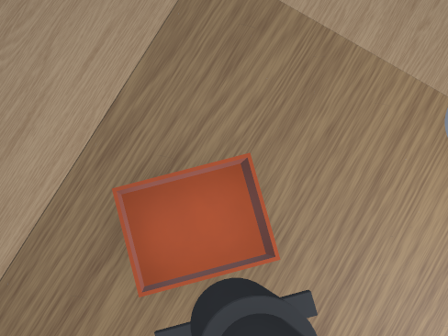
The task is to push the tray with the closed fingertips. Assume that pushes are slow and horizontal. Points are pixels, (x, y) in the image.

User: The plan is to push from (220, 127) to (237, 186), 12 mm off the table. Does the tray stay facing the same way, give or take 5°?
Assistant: No.

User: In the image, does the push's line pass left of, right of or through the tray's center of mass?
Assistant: Right of it

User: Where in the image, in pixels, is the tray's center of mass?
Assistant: (193, 224)
